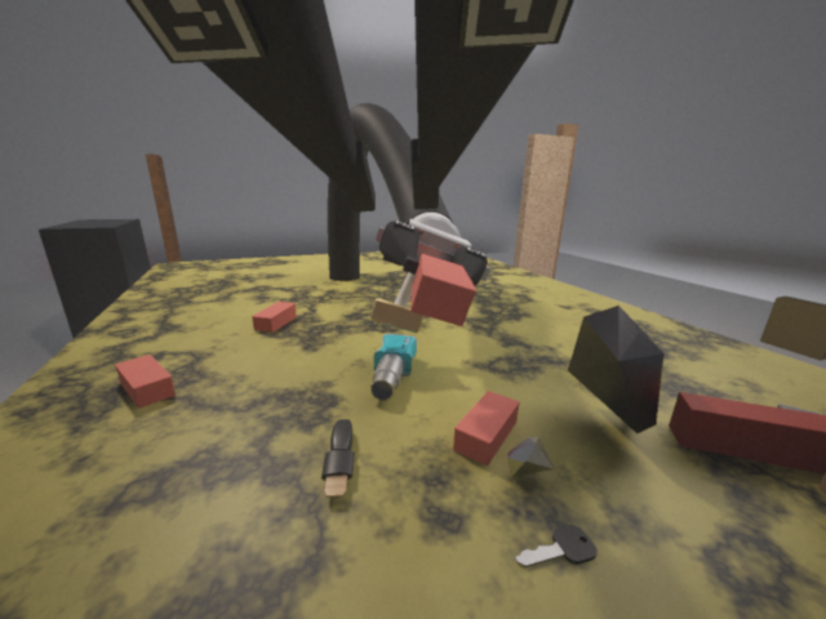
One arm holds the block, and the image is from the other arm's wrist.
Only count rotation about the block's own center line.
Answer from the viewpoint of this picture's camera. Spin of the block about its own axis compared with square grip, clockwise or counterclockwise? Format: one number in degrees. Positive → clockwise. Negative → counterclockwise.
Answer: -3
